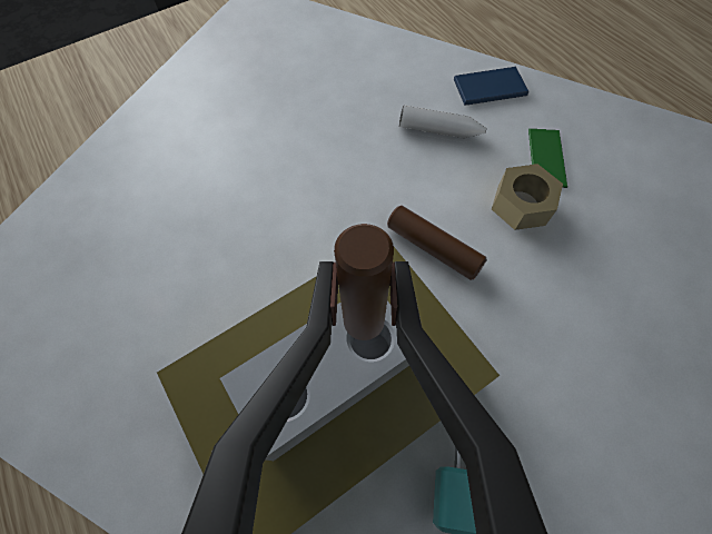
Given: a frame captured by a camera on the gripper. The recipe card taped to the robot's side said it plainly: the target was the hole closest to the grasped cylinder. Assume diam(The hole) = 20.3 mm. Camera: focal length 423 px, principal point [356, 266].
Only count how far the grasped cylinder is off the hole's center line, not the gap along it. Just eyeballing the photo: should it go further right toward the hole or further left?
It should go further right.

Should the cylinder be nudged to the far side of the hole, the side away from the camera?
No

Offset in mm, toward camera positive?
-1.5 mm
